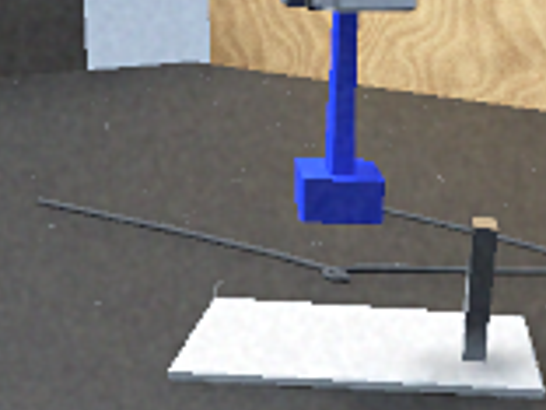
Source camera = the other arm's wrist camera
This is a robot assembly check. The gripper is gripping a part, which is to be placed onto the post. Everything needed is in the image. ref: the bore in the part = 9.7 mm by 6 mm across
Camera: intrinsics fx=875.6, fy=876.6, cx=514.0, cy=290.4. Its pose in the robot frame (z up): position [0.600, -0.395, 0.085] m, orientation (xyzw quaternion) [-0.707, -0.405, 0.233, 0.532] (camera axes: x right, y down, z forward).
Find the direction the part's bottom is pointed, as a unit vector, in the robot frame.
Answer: [0.00, 0.00, -1.00]

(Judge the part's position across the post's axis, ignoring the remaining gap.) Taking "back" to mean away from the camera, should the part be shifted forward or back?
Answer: back

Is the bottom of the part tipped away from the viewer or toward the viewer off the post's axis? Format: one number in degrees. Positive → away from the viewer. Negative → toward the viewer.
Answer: 0

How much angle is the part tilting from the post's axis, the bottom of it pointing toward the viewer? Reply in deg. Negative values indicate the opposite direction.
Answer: 0

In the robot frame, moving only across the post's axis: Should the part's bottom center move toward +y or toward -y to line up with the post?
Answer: +y

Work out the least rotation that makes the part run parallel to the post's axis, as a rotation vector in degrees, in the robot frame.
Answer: [0, 0, 0]

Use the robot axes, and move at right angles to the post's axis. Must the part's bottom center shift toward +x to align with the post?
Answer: Yes
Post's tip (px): (484, 222)
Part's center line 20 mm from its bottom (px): (341, 113)
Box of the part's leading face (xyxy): [295, 198, 383, 225]
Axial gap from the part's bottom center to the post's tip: 2.5 mm
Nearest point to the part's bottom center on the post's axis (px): (485, 211)
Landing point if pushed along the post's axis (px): (337, 223)
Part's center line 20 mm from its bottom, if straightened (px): (341, 113)
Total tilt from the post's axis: 0°
